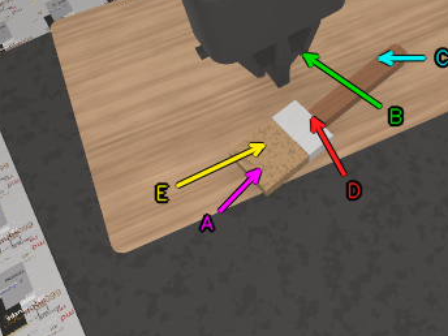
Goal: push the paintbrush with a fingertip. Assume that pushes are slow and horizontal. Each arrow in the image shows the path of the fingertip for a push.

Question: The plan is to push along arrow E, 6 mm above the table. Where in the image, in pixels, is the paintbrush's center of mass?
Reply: (314, 121)

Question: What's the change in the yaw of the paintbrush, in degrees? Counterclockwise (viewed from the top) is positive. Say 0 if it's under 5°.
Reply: 0
